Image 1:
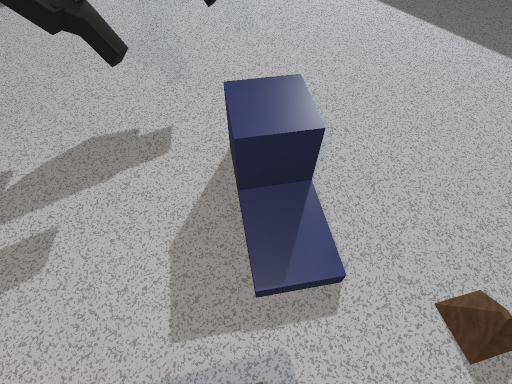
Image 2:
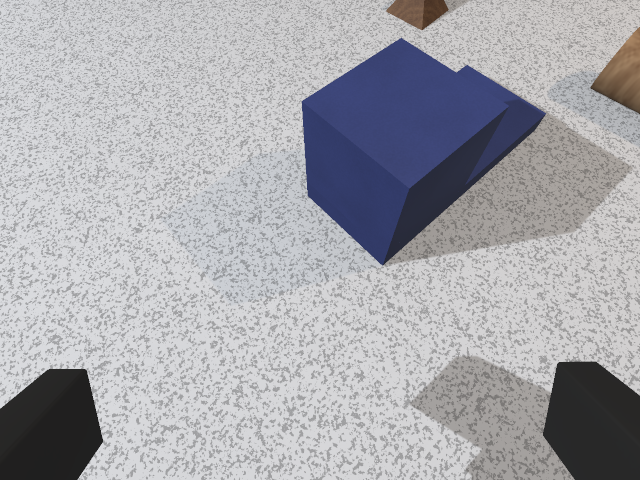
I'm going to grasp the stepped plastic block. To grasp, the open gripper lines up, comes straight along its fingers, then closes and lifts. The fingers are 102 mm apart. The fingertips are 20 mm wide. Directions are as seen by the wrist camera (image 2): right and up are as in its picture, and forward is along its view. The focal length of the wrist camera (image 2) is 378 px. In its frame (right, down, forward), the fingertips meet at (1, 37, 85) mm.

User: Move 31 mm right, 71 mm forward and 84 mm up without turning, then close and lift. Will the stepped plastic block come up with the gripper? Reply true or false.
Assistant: true

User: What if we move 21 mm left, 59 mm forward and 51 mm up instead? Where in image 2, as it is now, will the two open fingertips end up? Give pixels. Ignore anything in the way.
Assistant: (133, 205) and (400, 201)
